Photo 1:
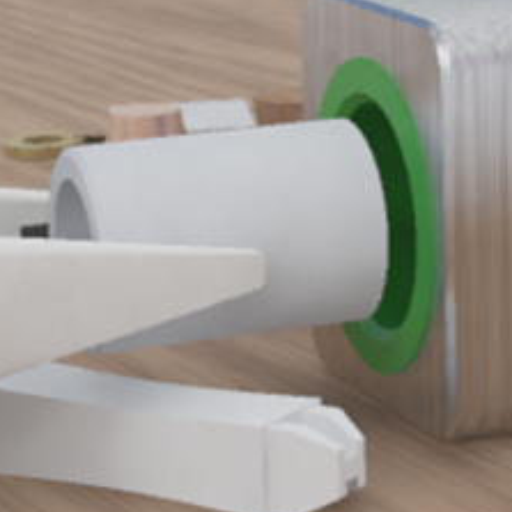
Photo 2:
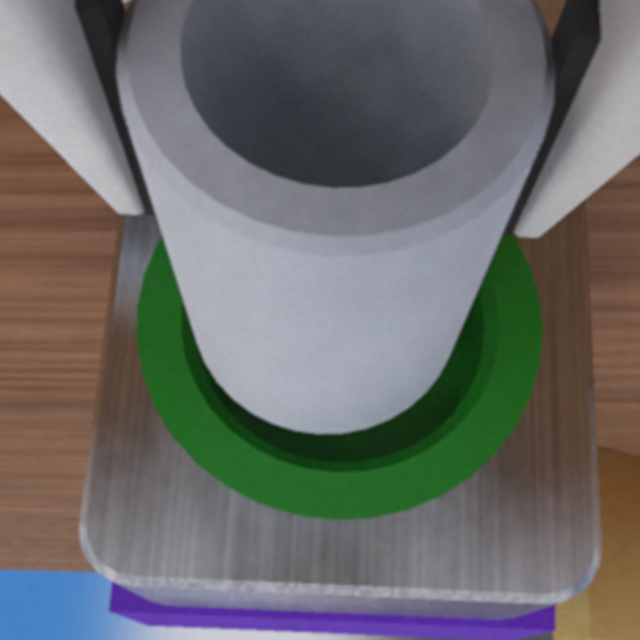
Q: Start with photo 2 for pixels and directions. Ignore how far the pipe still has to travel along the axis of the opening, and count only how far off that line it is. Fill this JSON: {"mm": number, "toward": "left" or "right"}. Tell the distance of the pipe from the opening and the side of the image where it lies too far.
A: {"mm": 2, "toward": "left"}
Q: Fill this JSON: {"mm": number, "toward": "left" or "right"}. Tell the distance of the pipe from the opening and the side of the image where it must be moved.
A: {"mm": 2, "toward": "right"}
